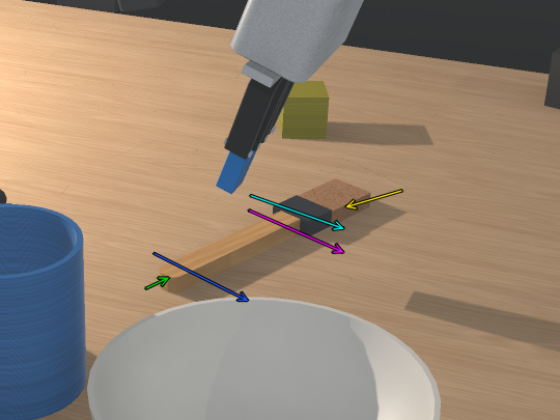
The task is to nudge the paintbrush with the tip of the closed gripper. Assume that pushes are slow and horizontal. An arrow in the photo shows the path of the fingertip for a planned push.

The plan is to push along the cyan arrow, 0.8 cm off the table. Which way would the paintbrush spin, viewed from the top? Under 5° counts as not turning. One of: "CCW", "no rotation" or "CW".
CW
